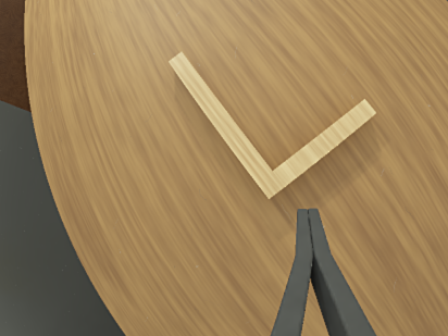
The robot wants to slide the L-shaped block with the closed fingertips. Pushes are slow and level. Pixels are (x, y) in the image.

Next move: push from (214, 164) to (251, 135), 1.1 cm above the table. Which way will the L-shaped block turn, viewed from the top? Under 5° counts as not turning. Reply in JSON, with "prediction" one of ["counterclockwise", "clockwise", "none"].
{"prediction": "none"}
